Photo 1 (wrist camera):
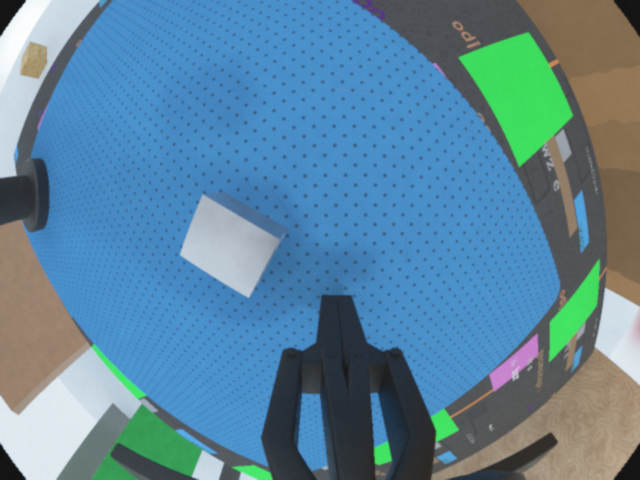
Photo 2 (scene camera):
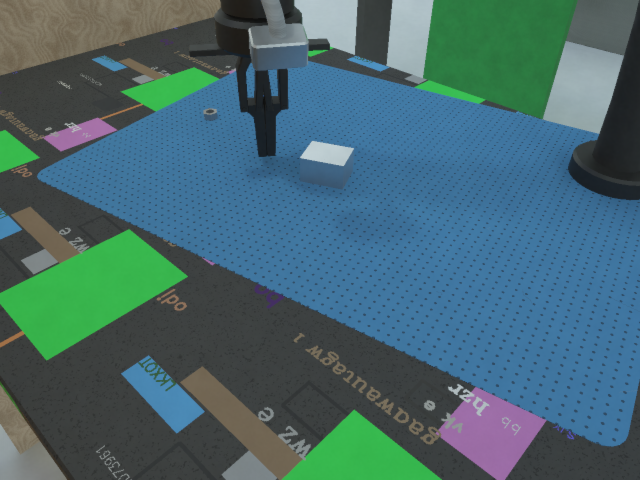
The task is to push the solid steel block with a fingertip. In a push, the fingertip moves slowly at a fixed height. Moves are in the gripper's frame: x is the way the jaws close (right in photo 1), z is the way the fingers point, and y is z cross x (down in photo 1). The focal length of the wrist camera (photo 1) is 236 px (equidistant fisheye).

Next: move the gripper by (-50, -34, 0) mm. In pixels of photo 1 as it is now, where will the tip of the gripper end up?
(250, 252)

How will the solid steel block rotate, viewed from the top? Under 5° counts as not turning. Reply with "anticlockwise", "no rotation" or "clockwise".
no rotation
